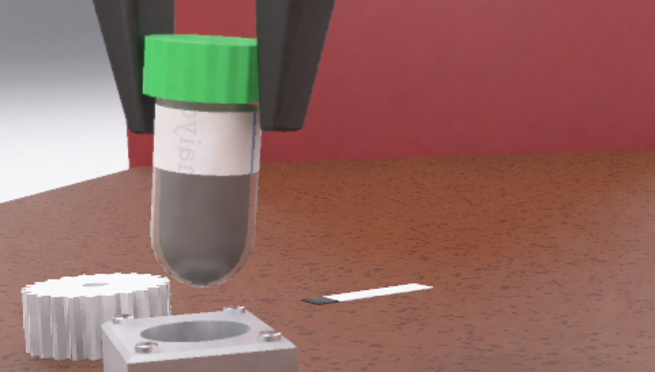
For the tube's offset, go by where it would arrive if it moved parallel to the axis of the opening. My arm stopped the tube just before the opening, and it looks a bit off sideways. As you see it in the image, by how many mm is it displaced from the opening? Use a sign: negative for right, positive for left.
-1.9 mm
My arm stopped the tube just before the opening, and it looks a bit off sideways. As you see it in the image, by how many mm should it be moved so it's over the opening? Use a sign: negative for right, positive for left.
+1.9 mm
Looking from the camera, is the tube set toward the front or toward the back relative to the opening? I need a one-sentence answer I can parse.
It is set toward the back.
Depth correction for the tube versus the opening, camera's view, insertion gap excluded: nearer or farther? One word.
nearer
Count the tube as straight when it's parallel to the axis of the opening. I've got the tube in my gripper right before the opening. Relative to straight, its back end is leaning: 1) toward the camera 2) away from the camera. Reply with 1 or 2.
1
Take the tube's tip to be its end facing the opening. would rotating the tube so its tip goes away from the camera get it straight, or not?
no
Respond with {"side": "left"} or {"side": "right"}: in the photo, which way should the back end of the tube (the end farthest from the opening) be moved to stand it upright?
{"side": "left"}
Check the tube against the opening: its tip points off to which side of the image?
Left
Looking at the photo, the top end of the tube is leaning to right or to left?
right
